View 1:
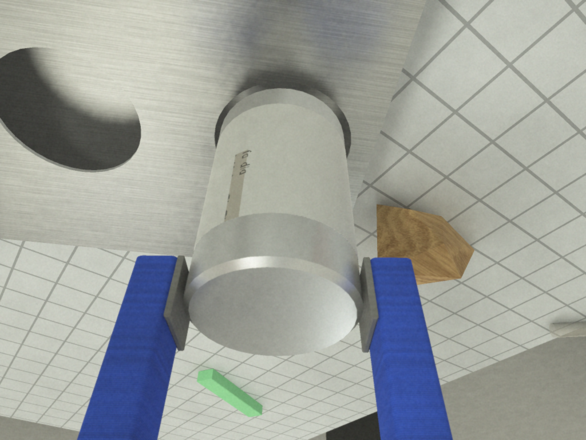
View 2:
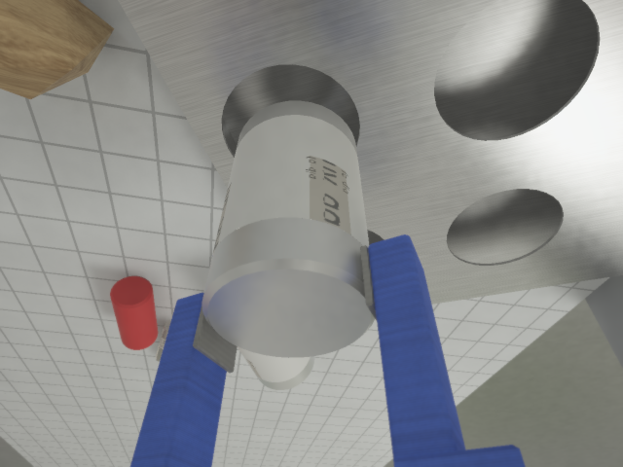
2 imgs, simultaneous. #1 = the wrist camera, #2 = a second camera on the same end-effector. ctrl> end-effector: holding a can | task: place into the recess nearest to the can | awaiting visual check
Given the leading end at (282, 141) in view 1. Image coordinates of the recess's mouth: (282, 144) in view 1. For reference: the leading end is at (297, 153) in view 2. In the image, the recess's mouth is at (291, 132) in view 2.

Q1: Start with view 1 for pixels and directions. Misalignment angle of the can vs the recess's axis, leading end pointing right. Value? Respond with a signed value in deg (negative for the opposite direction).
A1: 0
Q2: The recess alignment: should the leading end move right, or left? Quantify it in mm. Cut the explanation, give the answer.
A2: Right, 0.4 mm
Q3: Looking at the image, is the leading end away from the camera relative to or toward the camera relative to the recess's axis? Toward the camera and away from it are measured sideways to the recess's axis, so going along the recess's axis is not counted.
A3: Toward
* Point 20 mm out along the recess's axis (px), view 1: (281, 172)
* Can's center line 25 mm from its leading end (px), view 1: (280, 179)
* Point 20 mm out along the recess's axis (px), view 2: (289, 158)
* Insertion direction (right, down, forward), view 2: [0.00, -0.72, 0.69]
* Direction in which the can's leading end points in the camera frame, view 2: [0.00, -0.72, 0.69]
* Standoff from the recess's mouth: 7.3 mm
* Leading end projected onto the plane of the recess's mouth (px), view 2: (297, 144)
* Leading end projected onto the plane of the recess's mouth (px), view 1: (282, 132)
